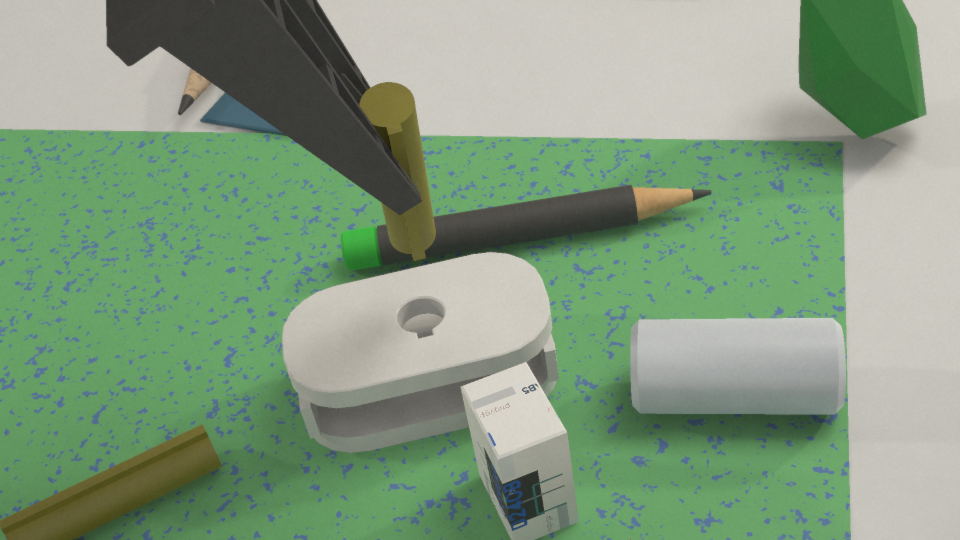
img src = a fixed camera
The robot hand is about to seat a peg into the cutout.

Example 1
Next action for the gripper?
Tilt the peg's top 18.8° away from the viewer, pivoting on its tip. Turn it 2.8° clockwise, as seen from its top. Shift the peg 3 mm to the left and 3 mm toward the viewer. Then slide it straight in.
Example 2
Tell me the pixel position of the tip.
(412, 233)
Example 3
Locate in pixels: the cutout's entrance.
(420, 314)
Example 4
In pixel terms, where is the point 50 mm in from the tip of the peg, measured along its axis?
(391, 125)
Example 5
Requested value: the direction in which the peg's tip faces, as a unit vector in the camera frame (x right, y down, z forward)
[0.05, 0.49, 0.87]
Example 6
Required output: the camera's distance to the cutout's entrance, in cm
34.3 cm
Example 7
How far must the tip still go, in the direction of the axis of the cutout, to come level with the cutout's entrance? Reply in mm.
27 mm
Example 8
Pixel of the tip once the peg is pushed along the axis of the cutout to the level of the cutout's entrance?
(428, 304)
